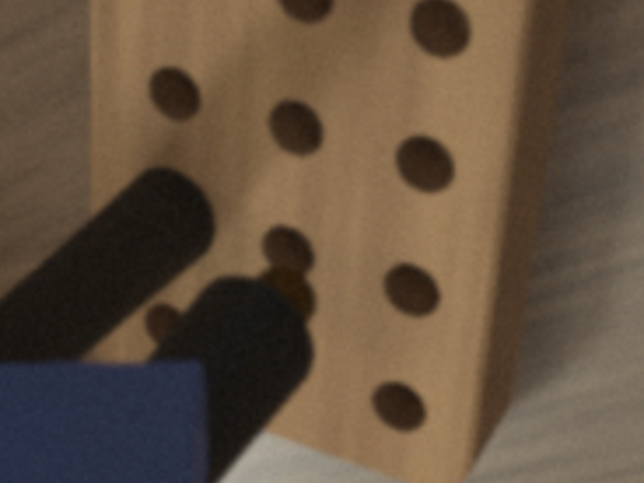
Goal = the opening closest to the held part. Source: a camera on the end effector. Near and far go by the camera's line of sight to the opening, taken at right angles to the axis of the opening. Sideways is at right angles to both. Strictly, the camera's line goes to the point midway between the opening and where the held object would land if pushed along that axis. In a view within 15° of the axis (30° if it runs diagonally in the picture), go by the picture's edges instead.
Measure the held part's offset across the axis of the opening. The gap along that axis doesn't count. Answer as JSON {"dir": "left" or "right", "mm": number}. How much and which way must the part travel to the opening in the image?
{"dir": "right", "mm": 1.4}
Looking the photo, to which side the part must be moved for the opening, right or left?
Right
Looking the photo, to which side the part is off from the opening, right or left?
Left
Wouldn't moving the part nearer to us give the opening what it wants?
Yes
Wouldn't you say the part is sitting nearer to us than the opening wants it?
No
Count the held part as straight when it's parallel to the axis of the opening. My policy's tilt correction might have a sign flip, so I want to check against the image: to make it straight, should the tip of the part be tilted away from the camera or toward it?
The tip should be tilted away from the camera.
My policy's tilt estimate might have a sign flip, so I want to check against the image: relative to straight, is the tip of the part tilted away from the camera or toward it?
The tip is tilted toward the camera.
